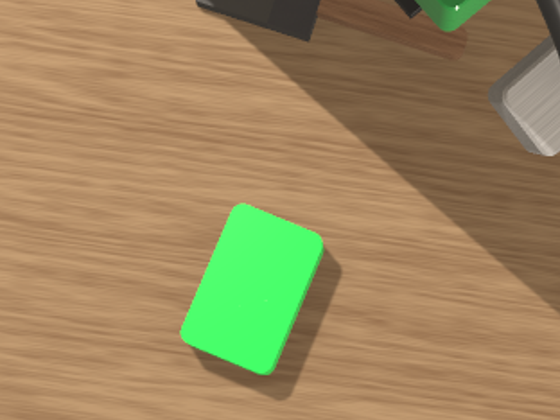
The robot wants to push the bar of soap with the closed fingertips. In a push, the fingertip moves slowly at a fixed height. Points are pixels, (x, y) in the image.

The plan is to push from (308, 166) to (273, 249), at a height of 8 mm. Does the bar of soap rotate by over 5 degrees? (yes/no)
no

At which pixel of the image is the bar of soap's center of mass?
(253, 290)

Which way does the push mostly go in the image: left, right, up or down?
down
